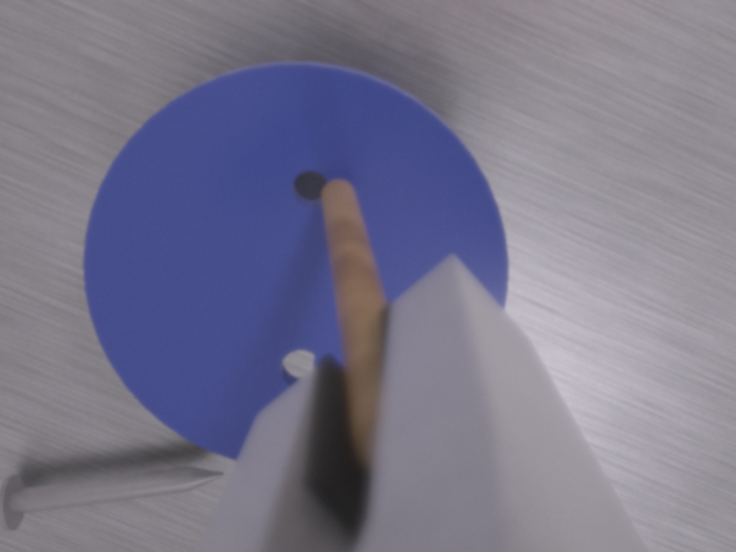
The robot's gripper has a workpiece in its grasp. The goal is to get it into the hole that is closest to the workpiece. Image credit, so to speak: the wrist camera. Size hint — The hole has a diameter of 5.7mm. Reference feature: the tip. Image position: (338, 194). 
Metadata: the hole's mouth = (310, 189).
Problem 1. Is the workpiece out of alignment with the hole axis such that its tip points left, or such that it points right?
left

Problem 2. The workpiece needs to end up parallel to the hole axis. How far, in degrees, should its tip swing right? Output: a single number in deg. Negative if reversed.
5

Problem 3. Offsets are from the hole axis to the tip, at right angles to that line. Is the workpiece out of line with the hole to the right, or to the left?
right

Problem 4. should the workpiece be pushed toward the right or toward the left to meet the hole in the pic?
toward the left

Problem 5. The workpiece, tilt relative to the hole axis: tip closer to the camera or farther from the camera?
farther

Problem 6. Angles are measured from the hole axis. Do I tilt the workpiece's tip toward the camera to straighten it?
Yes.

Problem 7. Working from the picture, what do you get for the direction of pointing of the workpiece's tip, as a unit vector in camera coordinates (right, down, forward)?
[-0.09, -0.13, 0.99]

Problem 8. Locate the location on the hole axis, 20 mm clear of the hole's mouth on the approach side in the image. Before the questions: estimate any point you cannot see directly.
(300, 231)

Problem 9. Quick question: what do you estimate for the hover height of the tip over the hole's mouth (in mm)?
2

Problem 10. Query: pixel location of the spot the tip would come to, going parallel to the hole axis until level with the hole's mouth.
(338, 190)

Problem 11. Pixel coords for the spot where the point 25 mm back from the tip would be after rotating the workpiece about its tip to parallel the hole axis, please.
(331, 253)

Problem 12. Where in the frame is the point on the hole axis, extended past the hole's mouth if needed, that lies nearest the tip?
(309, 193)
